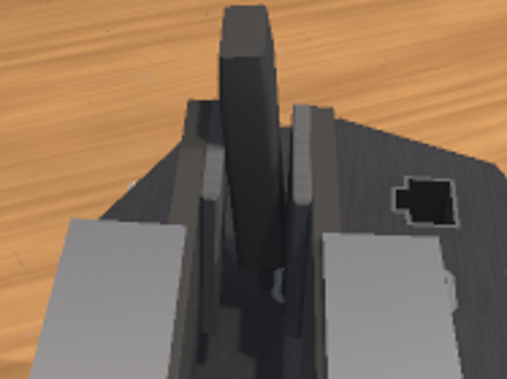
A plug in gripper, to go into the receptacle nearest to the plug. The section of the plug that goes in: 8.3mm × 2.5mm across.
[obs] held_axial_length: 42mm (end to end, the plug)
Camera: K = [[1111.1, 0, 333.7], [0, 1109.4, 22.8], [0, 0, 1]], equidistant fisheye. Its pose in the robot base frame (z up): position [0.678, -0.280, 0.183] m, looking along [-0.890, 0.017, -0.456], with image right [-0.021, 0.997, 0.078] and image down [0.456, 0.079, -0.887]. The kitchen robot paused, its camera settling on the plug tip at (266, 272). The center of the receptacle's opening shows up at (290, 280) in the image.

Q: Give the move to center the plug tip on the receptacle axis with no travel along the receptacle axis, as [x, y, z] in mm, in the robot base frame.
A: [-0.1, 3.6, 0.0]
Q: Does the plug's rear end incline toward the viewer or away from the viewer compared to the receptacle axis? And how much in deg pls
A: 4° toward
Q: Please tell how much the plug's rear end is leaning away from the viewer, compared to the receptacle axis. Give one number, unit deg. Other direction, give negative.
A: -4
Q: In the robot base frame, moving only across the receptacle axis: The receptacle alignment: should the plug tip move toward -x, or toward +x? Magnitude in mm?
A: 0 mm
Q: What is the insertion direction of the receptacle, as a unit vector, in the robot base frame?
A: [0.00, 0.00, -1.00]
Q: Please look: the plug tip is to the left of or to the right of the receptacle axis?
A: Left
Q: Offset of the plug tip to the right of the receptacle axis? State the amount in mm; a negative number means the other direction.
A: -4
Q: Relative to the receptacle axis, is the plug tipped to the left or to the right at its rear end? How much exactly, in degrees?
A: 6° left
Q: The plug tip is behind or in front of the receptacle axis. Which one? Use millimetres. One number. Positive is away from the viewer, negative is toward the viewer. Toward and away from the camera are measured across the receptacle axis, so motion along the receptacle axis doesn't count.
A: 0
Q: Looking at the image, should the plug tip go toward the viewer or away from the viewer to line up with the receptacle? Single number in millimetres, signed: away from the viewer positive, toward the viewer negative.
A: 0
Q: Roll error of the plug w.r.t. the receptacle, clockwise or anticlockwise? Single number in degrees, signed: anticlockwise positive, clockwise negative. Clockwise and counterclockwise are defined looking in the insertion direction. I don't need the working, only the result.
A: 3
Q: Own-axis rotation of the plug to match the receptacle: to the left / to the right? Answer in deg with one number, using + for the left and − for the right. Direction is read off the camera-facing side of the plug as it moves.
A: 3
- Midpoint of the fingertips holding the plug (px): (257, 169)
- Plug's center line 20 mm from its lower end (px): (256, 166)
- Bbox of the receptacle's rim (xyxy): [280, 262, 301, 299]
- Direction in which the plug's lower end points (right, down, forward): [0.04, 0.86, 0.51]
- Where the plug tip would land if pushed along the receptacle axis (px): (266, 279)
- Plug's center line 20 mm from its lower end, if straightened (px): (273, 161)
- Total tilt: 7°
